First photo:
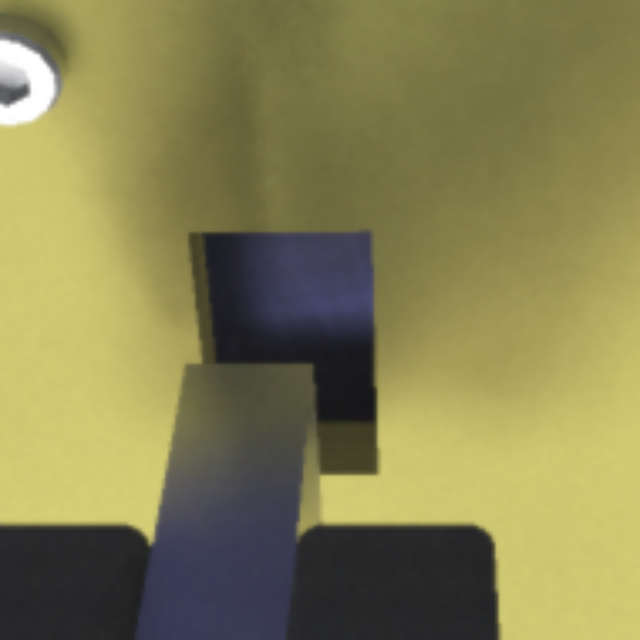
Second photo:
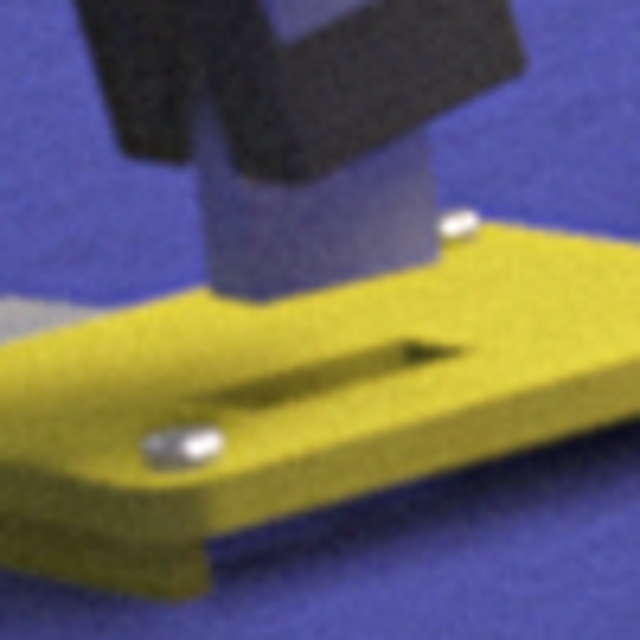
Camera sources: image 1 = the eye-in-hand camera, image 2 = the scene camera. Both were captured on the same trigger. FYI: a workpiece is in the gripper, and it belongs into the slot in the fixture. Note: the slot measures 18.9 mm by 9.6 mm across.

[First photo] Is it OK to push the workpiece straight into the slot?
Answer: Yes. It's lined up and straight, so slide it straight in.

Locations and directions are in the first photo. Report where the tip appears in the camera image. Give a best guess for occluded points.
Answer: (259, 465)

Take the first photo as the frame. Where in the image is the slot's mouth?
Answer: (288, 360)

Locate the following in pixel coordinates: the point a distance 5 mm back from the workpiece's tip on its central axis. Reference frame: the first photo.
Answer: (248, 556)

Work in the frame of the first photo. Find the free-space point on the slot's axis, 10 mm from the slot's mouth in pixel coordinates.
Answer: (272, 521)

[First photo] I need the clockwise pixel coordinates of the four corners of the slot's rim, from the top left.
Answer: (187, 232), (372, 231), (378, 474), (214, 476)

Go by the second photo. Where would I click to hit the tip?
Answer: (326, 281)

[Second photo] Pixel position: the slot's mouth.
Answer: (331, 374)

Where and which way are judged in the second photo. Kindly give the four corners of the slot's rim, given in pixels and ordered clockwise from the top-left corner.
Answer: (180, 399), (402, 337), (480, 350), (257, 413)

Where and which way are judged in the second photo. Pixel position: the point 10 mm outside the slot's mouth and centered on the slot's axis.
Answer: (311, 234)

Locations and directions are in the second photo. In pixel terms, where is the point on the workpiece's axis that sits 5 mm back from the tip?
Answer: (318, 210)

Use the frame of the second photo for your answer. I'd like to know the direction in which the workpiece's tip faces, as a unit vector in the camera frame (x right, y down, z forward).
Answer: [0.11, 0.99, 0.08]

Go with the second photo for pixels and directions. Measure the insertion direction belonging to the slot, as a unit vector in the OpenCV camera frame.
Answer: [0.14, 0.99, 0.09]

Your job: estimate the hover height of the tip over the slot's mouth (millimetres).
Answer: 6.7 mm

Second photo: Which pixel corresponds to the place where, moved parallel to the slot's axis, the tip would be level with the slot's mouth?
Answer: (340, 375)

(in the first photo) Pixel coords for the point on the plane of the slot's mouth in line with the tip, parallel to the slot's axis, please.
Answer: (270, 362)
